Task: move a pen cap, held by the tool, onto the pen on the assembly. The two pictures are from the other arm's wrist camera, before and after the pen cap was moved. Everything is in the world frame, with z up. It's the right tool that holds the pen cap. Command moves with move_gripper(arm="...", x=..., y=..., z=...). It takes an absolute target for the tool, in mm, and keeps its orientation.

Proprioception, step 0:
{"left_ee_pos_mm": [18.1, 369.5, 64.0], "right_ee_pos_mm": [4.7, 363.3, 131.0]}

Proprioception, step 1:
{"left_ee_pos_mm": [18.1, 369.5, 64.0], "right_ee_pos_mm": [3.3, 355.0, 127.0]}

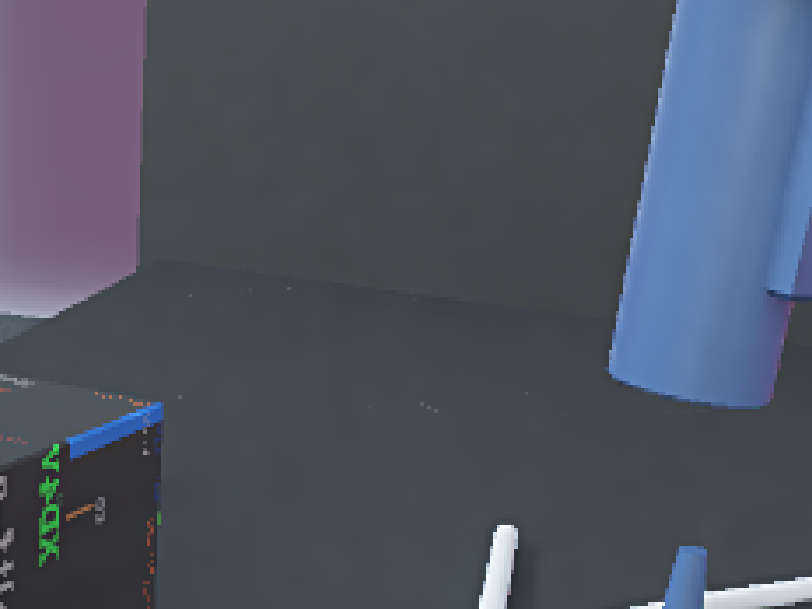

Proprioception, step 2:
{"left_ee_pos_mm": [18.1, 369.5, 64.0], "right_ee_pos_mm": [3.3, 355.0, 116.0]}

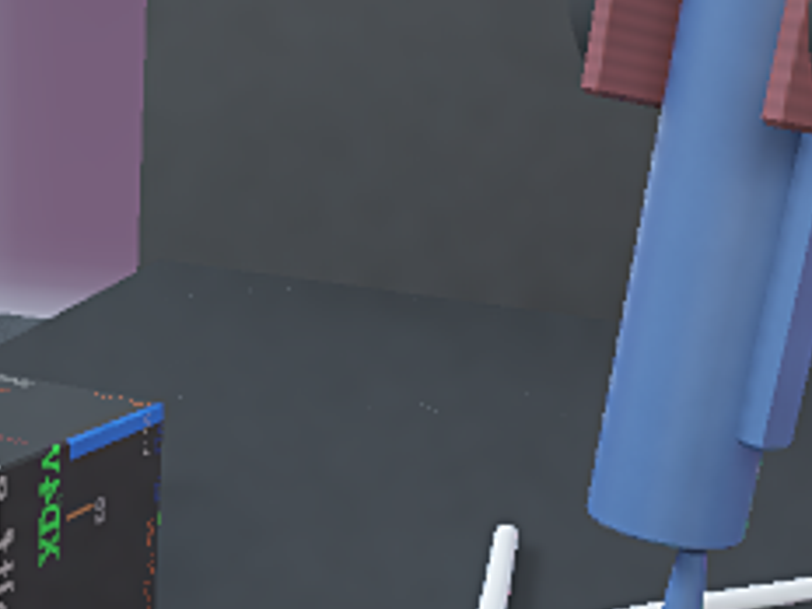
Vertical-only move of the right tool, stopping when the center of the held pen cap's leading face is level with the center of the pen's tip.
move_gripper(arm="right", x=3.3, y=355.0, z=113.3)

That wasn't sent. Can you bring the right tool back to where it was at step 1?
move_gripper(arm="right", x=3.3, y=355.0, z=127.0)

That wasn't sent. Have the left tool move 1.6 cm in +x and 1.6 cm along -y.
move_gripper(arm="left", x=34.1, y=353.5, z=64.0)
